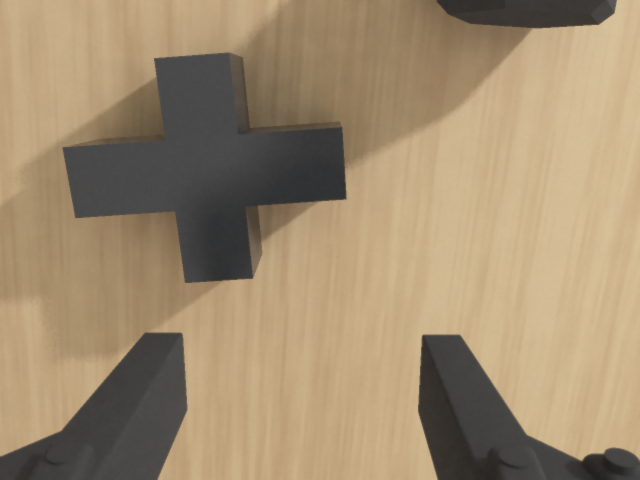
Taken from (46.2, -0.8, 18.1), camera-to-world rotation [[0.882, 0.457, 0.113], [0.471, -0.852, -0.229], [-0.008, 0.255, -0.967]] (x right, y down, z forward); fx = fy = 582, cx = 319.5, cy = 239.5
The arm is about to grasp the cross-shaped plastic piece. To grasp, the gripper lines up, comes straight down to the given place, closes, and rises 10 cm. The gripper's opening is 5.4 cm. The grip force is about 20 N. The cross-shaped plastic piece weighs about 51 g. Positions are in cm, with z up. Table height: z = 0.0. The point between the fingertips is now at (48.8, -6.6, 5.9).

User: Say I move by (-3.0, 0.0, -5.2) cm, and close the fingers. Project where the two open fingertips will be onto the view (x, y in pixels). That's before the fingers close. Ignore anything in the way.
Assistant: (138, 251) and (311, 252)

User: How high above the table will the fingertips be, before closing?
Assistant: 0.7 cm

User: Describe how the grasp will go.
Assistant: It's held firmly, and lifts cleanly.

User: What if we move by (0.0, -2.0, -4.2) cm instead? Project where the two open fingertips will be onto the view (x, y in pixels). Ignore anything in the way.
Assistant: (189, 360) and (364, 362)
